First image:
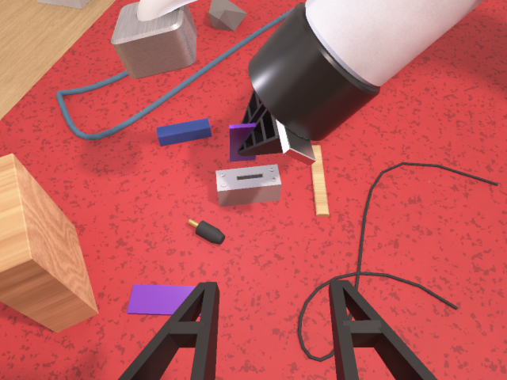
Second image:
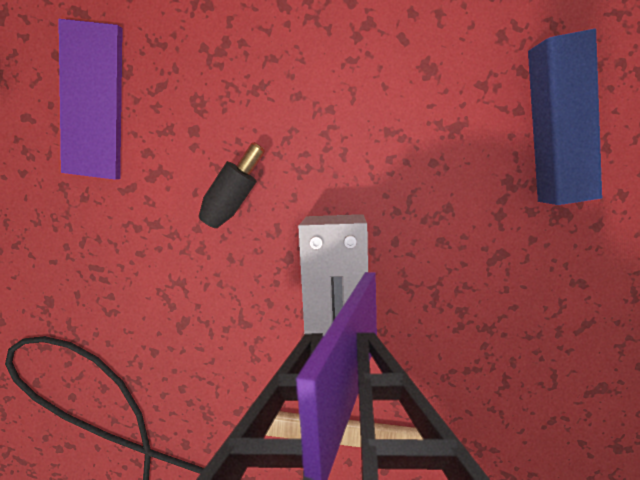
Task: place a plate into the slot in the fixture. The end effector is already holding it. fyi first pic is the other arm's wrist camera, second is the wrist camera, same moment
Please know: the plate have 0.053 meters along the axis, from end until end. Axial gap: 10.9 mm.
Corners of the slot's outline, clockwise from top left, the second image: (330, 277), (341, 277), (344, 341), (333, 341)
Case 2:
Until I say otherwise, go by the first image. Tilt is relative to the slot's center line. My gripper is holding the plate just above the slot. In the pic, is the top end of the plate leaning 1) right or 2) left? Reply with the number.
1
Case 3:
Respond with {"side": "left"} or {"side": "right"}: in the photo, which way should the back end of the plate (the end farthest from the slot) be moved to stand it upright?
{"side": "left"}
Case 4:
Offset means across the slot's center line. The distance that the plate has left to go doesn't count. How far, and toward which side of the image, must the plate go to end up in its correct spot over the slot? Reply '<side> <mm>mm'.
right 5.6mm
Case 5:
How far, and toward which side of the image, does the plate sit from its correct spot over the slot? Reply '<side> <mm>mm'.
left 5.6mm
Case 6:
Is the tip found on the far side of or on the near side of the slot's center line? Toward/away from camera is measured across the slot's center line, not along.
Far side
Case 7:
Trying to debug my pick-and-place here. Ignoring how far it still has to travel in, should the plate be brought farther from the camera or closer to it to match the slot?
Closer
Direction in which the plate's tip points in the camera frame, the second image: [0.31, -0.23, 0.92]
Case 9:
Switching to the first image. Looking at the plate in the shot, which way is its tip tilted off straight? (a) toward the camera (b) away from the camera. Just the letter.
b
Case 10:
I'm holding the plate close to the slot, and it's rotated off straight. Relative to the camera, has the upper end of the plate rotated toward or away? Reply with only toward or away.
toward
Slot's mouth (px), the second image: (337, 309)
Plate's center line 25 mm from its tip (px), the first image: (243, 144)
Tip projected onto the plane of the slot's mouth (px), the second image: (368, 294)
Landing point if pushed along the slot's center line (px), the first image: (242, 167)
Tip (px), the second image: (371, 306)
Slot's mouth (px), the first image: (250, 176)
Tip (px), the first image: (242, 159)
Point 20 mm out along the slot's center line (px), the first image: (249, 161)
